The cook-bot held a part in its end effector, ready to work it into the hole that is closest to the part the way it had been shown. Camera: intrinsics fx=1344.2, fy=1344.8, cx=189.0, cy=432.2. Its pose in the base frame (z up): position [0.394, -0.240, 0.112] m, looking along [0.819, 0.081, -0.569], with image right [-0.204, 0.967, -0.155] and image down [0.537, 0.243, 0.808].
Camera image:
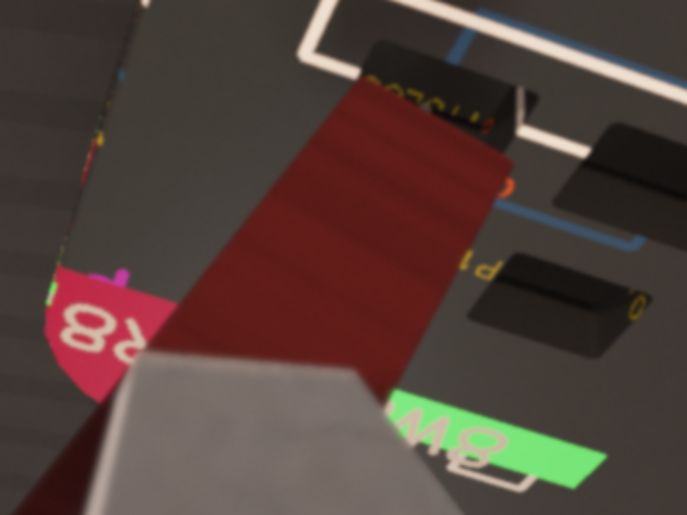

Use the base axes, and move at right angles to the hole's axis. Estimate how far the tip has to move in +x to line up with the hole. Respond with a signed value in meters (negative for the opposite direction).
-0.0003
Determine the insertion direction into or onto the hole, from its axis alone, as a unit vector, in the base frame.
[0.00, 0.00, -1.00]
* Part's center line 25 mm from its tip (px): [297, 340]
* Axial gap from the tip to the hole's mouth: 0.0066 m
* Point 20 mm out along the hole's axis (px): [418, 298]
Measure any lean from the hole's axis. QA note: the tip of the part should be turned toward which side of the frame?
Left
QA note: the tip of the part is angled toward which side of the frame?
Right
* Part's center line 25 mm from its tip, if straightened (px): [386, 424]
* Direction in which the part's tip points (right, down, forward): [0.41, -0.59, 0.70]
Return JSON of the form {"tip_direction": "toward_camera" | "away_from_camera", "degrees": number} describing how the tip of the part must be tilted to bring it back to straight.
{"tip_direction": "toward_camera", "degrees": 15.1}
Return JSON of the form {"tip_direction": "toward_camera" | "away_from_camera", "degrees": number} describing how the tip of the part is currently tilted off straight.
{"tip_direction": "away_from_camera", "degrees": 15.1}
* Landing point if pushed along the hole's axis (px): [414, 111]
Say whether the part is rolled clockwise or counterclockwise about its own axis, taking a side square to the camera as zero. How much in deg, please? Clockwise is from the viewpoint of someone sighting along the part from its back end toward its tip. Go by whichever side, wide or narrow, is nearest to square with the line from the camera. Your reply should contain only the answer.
Counterclockwise, 3.3 deg
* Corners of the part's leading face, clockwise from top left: [359, 73], [516, 162], [456, 258], [309, 174]
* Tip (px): [409, 168]
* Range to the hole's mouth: 11.4 cm
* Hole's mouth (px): [432, 113]
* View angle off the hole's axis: 40.9 deg
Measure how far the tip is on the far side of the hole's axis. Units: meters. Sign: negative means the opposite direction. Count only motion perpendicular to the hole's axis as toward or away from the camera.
-0.0001
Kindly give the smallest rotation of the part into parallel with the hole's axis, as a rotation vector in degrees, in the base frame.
[-18, 10, 0]
